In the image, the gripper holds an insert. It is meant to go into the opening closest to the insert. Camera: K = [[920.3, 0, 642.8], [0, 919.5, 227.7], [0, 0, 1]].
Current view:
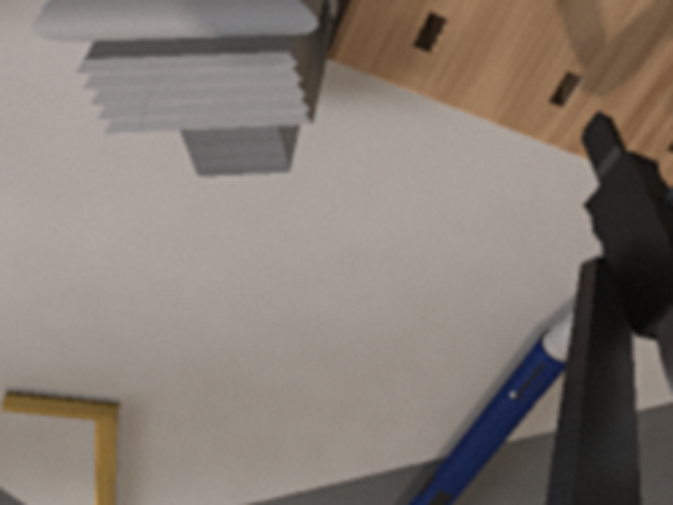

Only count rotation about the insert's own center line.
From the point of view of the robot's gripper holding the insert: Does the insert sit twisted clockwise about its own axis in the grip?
no
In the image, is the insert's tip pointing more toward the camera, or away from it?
away
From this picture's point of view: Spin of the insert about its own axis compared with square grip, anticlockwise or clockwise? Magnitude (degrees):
anticlockwise, 26°
